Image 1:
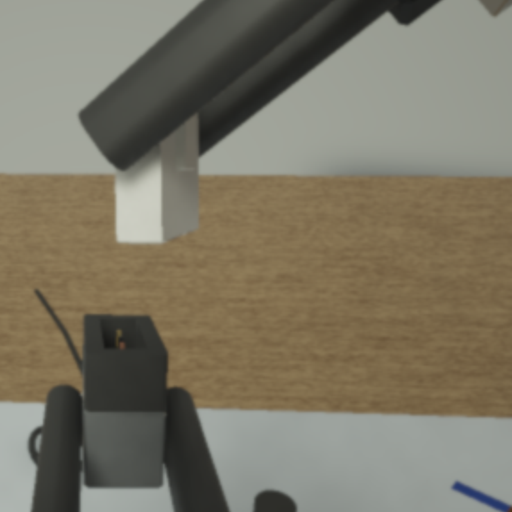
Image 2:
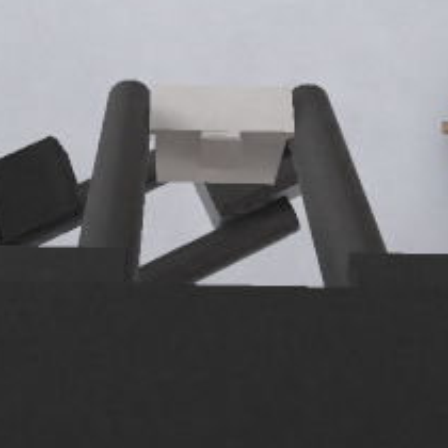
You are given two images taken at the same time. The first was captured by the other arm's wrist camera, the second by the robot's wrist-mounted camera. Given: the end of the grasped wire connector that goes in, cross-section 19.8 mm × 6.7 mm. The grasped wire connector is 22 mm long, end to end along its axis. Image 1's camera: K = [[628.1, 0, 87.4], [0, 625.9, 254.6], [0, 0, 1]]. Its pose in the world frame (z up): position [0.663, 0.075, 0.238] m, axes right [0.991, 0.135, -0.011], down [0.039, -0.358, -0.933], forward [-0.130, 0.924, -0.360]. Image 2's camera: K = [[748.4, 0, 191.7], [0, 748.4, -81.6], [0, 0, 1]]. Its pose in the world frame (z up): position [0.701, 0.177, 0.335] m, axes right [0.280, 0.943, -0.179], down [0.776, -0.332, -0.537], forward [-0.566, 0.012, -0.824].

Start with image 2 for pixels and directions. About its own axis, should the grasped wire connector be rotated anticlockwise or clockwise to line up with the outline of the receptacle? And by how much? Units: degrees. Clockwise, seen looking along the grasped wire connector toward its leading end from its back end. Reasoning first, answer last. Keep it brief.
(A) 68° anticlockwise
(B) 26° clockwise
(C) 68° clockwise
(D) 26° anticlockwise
Across its leading end, its midline runs from (157, 163) to (272, 165)
Matched to the receptacle, that would run from (162, 188) to (265, 141)
So it's rolled about 26° clockwise
So: D

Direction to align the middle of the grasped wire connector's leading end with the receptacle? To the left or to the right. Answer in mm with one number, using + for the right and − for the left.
+8.7

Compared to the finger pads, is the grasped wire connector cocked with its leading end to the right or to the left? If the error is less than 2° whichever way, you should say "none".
none

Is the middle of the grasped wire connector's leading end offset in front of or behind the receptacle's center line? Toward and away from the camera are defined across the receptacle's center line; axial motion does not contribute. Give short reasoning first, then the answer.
Image 2: leading end at (215, 164), receptacle at (268, 145)
Image 1: leading end at (160, 235), receptacle at (121, 332)
Let g be the gap along the axis, d the offset away from image 2's camera, and s the offset to the right in image 2
s ≈ -8.7 mm
In image 2 it looks -6.0 mm out along the axis: 0.36 g + 0.93 d + 0.07 s = -6.0
In image 1 it looks 15.1 mm out along the axis: 0.96 g + 0.16 d + 0.22 s = 15.1
Solving: g = 20.0 mm, d = -13.5 mm
So: In front
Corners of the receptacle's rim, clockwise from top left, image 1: (99, 318), (136, 318), (147, 349), (104, 348)
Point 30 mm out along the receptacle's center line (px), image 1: (126, 168)
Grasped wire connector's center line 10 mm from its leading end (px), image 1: (160, 171)
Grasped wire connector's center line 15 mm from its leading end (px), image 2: (219, 127)
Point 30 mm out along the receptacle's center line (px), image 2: (288, 83)
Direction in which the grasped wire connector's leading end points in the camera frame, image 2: [-0.02, 0.63, 0.77]
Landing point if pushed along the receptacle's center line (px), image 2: (209, 198)
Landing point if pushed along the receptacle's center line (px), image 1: (156, 359)

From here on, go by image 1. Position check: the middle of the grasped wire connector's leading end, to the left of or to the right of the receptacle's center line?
Right

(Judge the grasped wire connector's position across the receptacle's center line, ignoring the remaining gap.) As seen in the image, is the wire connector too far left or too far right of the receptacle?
Too far right
